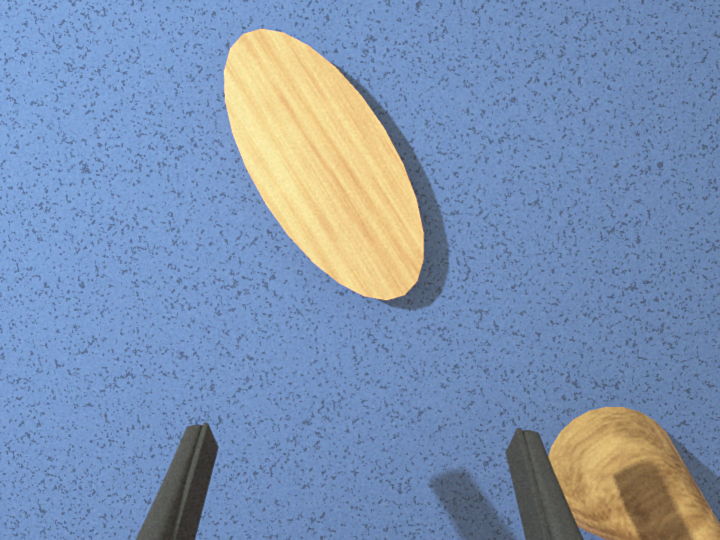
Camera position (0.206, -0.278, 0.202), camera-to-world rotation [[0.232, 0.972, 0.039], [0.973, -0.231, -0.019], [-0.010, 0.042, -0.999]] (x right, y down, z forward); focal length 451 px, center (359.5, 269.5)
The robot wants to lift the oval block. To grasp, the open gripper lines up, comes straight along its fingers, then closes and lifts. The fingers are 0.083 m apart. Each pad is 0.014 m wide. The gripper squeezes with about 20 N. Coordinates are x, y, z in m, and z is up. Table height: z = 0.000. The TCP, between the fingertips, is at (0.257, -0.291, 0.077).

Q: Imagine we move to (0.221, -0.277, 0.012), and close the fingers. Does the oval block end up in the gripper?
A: No.
